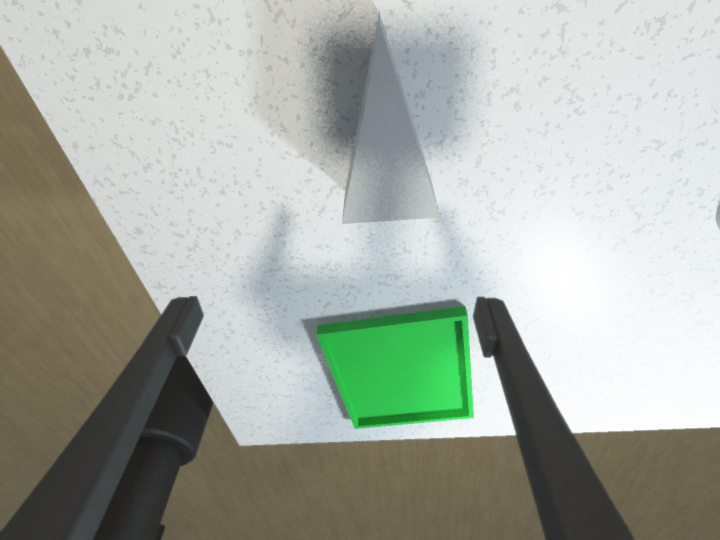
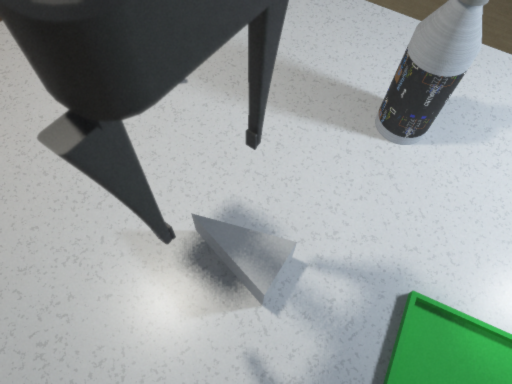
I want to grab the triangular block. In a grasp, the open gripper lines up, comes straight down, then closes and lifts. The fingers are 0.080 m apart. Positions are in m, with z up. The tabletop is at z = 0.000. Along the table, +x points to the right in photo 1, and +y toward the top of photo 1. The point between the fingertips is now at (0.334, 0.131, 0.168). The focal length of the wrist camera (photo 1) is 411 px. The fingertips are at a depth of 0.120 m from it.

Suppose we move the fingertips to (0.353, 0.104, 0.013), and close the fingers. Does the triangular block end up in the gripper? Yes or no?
Yes

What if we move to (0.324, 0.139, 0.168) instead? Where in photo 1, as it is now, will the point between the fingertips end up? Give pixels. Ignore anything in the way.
(301, 283)

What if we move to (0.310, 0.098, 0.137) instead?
(284, 310)

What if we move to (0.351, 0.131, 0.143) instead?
(391, 255)

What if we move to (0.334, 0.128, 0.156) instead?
(339, 286)
